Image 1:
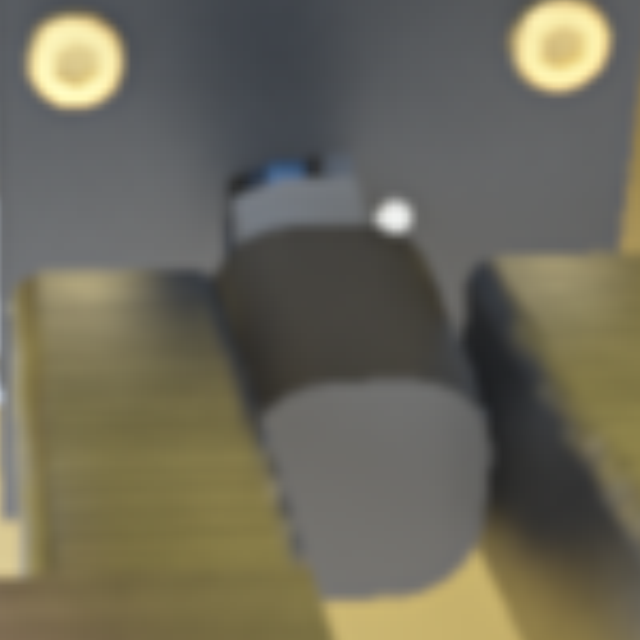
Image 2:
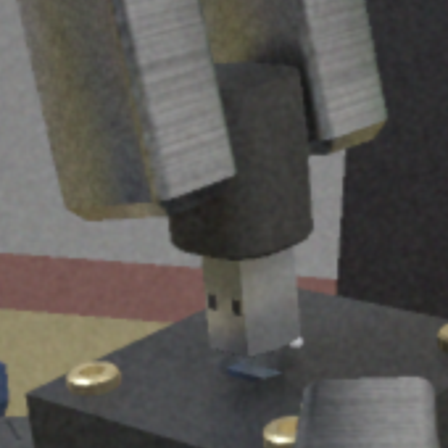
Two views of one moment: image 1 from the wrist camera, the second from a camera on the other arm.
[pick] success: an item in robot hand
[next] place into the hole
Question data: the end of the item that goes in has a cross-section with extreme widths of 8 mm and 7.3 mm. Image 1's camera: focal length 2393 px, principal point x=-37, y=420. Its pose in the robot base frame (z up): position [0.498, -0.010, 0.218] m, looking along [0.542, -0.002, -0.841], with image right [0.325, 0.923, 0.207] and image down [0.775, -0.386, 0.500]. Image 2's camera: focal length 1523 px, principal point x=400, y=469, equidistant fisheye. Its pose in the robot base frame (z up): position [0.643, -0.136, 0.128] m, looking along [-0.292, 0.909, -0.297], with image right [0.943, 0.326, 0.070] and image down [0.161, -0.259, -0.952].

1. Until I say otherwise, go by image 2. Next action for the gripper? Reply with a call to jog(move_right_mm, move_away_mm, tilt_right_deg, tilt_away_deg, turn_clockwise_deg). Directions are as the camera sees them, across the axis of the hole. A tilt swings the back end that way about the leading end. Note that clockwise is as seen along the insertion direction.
jog(0.1, -0.1, 0, 0, 0)
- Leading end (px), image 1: x=291, y=235
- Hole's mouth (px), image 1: x=286, y=220
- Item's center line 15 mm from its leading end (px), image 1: x=324, y=352
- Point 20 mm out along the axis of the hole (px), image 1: x=330, y=377
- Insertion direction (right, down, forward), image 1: [-0.01, -0.52, 0.86]
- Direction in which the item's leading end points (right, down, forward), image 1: [-0.01, -0.52, 0.86]
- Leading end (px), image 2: x=251, y=343
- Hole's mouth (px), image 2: x=254, y=364
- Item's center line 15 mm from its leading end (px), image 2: x=239, y=212
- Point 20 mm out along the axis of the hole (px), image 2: x=238, y=189
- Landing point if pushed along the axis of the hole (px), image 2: x=253, y=363
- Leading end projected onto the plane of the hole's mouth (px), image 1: x=287, y=217
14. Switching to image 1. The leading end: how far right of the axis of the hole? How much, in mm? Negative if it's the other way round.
0.0
